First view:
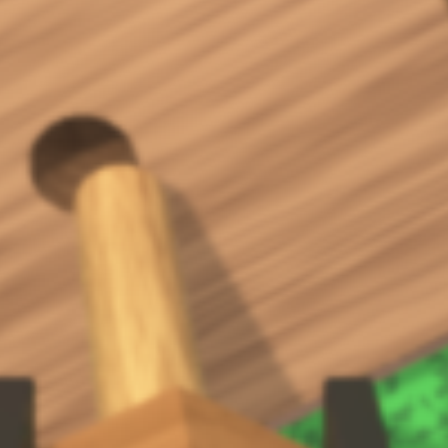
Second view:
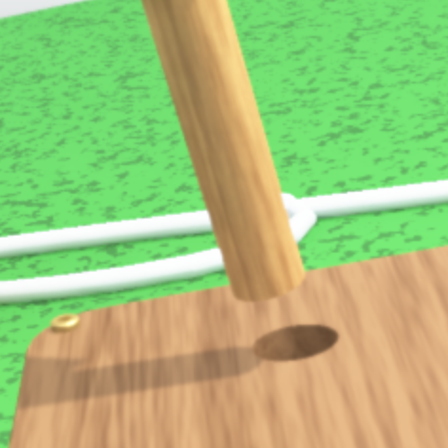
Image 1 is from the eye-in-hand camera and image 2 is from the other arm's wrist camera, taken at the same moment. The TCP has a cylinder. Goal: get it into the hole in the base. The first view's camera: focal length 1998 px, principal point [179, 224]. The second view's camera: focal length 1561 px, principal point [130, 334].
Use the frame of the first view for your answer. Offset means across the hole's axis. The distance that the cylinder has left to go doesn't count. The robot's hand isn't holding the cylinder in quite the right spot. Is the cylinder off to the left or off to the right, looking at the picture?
It's off to the right.

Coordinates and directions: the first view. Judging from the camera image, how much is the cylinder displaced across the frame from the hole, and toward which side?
4 mm toward the right

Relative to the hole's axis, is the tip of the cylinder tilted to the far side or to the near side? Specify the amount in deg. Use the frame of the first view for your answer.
near side, 3°

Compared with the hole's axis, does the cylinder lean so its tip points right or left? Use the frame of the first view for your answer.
left

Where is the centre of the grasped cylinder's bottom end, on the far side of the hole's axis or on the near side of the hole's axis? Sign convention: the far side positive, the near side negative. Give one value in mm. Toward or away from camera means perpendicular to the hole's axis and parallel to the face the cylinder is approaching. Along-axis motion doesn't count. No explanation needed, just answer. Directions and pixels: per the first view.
0

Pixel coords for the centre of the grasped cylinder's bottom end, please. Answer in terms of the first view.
[121, 207]

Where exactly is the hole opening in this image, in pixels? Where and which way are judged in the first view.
[83, 165]

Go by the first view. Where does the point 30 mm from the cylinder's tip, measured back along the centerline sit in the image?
[148, 381]

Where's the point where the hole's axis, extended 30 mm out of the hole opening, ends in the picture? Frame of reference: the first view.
[68, 305]

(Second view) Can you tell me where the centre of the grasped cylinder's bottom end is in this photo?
[268, 283]

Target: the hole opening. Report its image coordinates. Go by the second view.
[295, 342]

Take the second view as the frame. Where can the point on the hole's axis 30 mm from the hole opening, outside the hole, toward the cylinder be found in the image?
[256, 117]

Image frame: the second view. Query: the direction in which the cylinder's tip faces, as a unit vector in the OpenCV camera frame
[0.30, 0.86, 0.41]

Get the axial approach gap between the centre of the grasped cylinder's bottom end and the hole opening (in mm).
10 mm

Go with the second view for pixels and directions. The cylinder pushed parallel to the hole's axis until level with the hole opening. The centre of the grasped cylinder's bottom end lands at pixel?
[281, 356]

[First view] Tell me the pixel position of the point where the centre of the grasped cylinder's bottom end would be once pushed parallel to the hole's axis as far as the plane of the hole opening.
[123, 165]

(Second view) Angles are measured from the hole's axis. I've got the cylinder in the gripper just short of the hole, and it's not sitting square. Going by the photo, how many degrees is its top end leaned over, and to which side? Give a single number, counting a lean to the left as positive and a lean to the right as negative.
6°

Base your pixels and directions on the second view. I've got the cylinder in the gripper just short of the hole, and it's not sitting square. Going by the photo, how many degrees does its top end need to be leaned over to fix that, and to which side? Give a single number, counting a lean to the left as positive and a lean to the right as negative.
-6°
